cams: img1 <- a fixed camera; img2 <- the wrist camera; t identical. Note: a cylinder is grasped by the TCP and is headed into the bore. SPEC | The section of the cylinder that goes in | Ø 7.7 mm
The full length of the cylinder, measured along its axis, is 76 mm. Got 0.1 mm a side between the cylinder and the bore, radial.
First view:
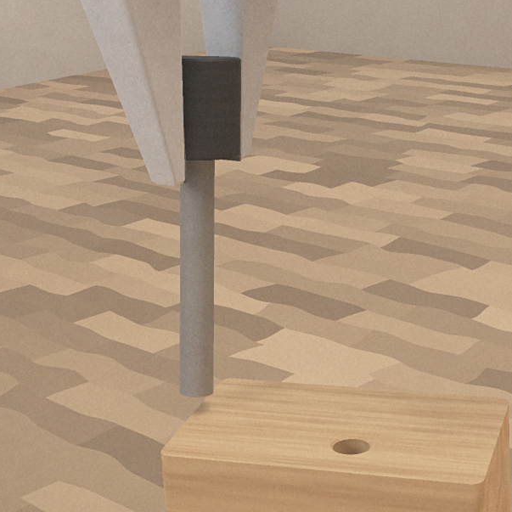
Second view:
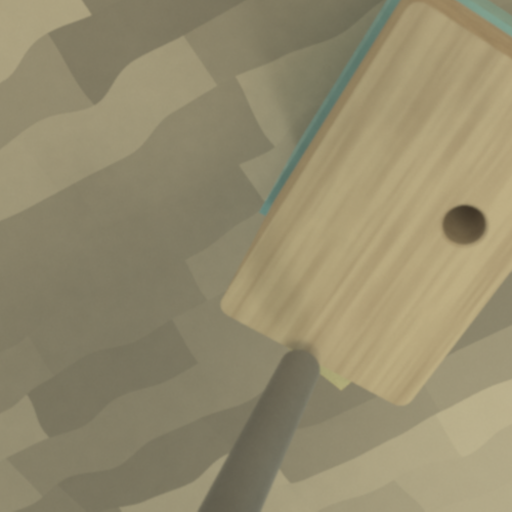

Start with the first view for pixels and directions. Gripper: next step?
Tilt the cylinder's back end 4.0° to the left and 6.6° toward the viewer, pivoting on its leading end. Shift the cylinder 3.3 cm to the right and 2.3 cm toward the viewer. Then guide it straight in.
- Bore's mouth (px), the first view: [351, 445]
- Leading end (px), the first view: [196, 392]
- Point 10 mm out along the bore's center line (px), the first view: [349, 401]
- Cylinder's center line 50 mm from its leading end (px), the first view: [197, 173]
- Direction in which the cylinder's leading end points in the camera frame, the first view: [-0.01, 0.99, 0.13]
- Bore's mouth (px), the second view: [464, 226]
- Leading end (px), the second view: [299, 368]
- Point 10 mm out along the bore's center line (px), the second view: [468, 253]
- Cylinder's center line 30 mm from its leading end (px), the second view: [240, 489]
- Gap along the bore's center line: 0.4 cm
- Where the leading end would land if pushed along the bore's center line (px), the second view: [303, 353]
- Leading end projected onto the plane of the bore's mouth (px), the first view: [197, 409]

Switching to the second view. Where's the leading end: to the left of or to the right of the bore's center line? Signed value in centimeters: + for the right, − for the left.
-2.7

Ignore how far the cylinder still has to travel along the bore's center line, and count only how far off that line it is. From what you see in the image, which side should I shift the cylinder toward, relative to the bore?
The right
